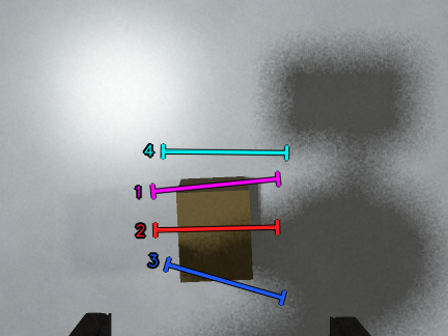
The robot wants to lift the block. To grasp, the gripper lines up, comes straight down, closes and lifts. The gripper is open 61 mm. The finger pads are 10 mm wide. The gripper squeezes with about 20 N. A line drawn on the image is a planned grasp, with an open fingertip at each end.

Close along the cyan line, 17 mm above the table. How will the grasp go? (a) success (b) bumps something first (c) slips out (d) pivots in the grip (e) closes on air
e
